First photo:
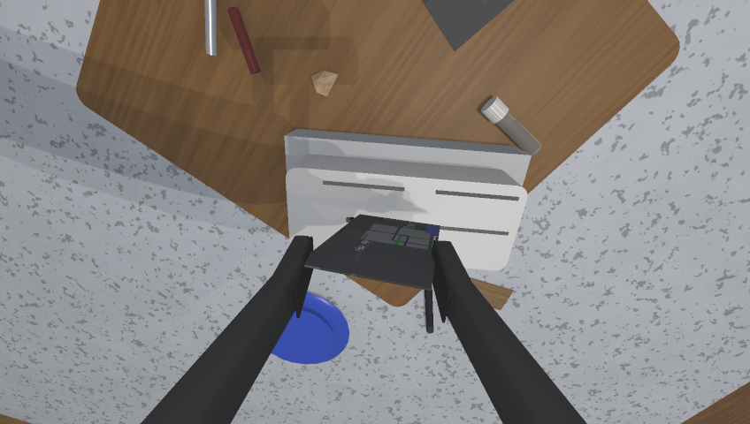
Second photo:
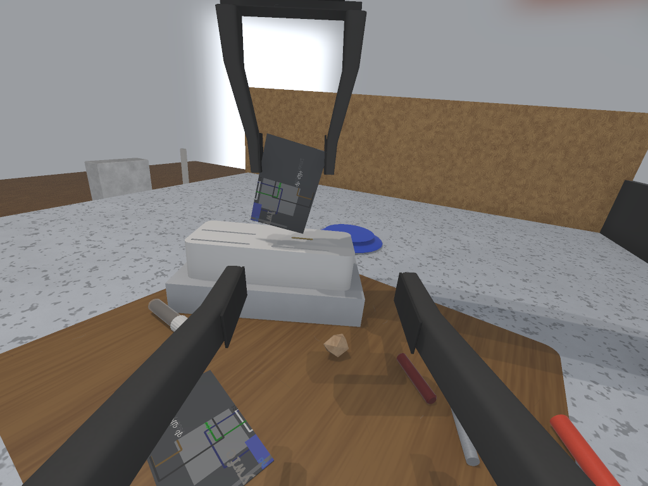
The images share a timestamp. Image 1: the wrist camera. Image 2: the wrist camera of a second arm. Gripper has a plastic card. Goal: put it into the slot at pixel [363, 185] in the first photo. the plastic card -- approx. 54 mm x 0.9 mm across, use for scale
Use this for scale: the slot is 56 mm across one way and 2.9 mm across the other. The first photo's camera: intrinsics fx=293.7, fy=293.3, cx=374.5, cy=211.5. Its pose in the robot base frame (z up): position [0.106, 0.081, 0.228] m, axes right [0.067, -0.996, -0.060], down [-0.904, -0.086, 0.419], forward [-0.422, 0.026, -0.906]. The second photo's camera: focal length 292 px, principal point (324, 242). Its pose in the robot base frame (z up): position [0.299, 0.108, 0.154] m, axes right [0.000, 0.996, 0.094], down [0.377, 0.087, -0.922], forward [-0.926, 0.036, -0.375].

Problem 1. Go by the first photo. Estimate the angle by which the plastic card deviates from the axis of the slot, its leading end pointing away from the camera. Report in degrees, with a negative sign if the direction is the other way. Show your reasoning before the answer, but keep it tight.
Leading end at (398, 220)
50 mm back along its center line: (381, 245)
If it were straight, that would be at (399, 264)
The difference has a component of 14.5 px towards the camera
At about 1.68 px/mm, that's 14.5 / 1.68 = 8.6 mm
Its tail end leans asin(8.6 / 50) = 10° that way, so its leading end points away from the camera
=> 10
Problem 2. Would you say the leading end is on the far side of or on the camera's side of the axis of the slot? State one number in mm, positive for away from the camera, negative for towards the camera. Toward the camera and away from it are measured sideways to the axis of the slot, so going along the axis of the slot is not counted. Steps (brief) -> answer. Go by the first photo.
The first photo: leading end at (398, 220), slot at (363, 185)
The second photo: leading end at (277, 226), slot at (300, 248)
Let g be the gap along the axis, d the offset away from the first photo's camera, and s the offset to the right in the first photo
s ≈ 25.9 mm
In the first photo it looks 15.4 mm out along the axis: 0.35 g + 0.92 d - 0.17 s = 15.4
In the second photo it looks 20.2 mm out along the axis: 0.92 g + 0.4 d + 0.03 s = 20.2
Solving: g = 14.1 mm, d = 16.2 mm
=> 16.2
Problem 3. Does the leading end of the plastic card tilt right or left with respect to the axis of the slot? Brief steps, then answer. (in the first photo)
Leading end at (398, 220)
50 mm back along its center line: (381, 245)
If it were straight, that would be at (399, 264)
The difference has a component of 20.5 px left
At about 1.99 px/mm, that's 20.5 / 1.99 = 10.3 mm
Its tail end leans asin(10.3 / 50) = 12° that way, so its leading end points right
=> Right
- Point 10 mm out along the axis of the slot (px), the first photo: (362, 191)
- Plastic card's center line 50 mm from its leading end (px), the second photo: (288, 181)
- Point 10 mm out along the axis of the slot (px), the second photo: (300, 238)
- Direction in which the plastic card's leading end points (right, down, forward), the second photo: [-0.29, 0.80, 0.52]
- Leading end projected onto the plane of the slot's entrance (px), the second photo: (276, 239)
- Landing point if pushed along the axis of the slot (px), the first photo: (398, 211)
